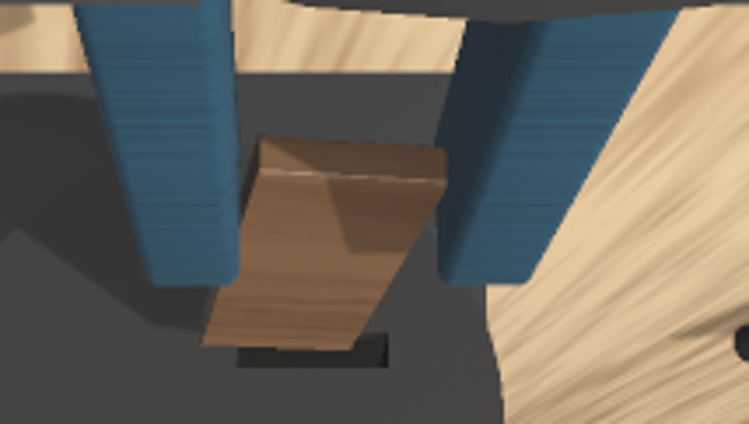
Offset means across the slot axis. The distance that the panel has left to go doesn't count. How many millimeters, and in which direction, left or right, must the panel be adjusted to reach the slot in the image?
4.6 mm, right
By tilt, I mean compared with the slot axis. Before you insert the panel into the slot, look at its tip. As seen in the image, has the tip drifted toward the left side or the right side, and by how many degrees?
The left side, 9 degrees
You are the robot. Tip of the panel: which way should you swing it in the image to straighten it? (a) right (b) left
a
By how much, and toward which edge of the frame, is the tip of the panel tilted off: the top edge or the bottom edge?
5° toward the bottom edge
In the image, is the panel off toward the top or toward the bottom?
Top
